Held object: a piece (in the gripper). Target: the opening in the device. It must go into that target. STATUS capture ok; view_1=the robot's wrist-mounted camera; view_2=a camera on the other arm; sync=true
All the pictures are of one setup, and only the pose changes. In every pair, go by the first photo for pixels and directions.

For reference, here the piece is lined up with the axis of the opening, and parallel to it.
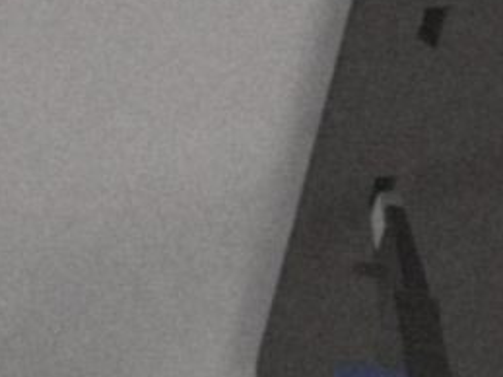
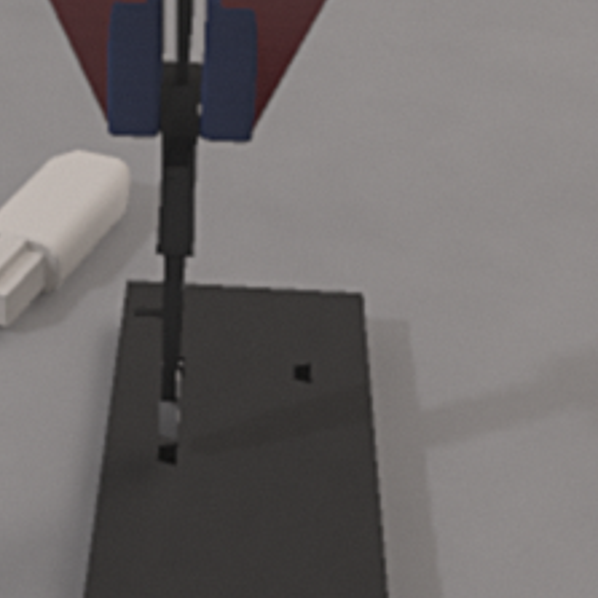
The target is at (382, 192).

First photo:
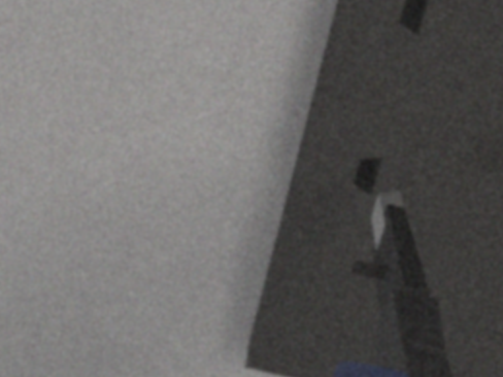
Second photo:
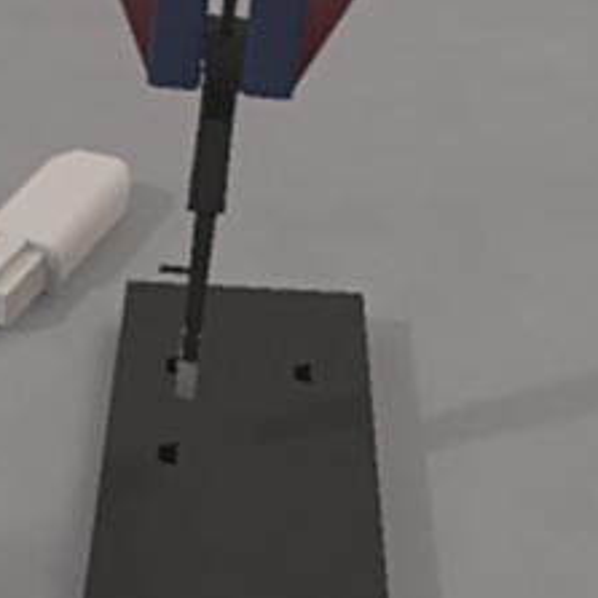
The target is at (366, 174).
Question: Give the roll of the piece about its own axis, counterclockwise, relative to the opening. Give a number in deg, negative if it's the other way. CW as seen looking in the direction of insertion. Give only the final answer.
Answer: 0
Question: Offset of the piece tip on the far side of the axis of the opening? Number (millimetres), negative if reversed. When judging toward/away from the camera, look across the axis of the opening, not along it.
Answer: 0.2

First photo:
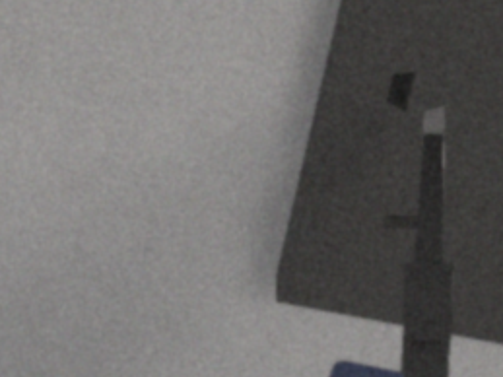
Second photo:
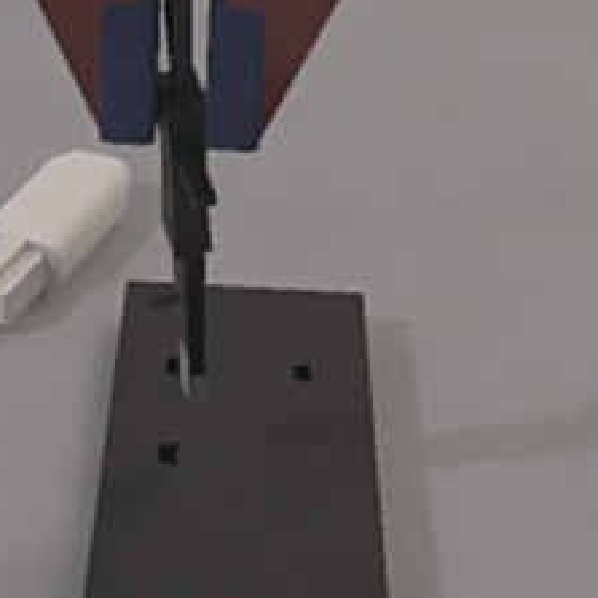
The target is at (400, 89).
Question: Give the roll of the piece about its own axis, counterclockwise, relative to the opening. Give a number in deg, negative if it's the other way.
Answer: 16
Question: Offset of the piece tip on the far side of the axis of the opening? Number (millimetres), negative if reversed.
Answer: 1.5

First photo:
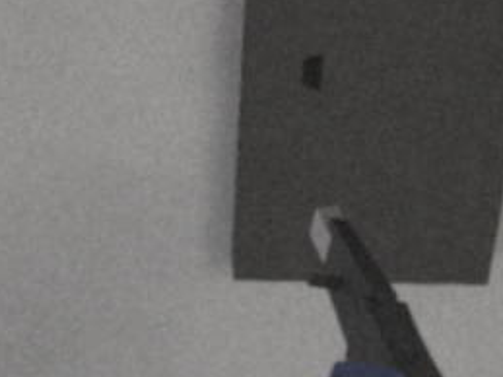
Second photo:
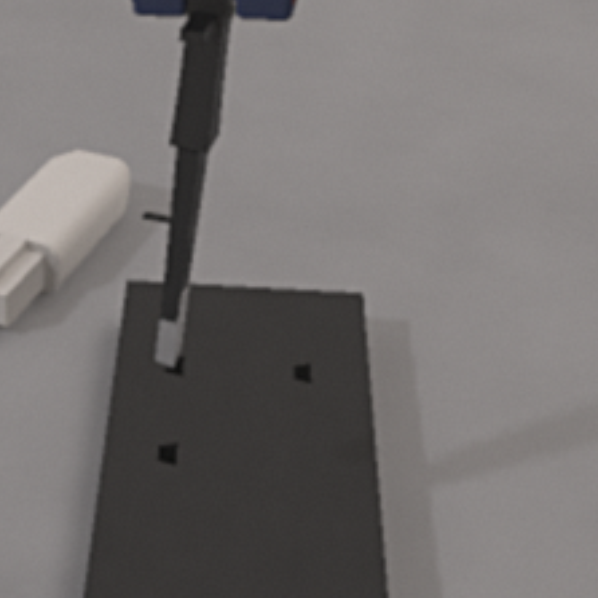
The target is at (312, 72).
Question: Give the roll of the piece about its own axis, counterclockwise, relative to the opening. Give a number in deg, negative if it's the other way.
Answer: -10
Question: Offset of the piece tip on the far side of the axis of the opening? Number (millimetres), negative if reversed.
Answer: 10.5

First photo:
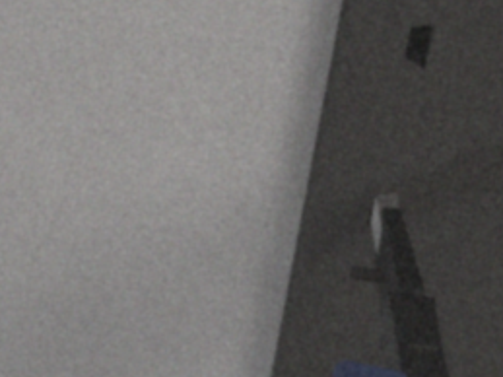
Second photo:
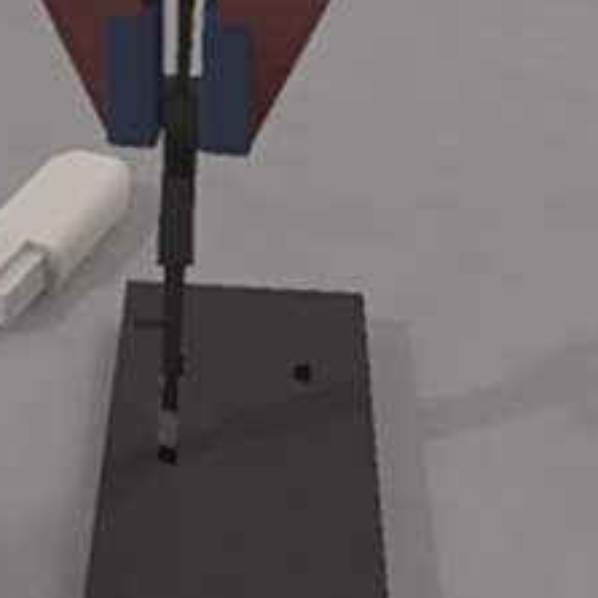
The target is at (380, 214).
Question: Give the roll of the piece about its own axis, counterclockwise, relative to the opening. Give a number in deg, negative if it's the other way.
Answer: 2
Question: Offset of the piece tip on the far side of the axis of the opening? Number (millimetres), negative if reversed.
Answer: -1.4
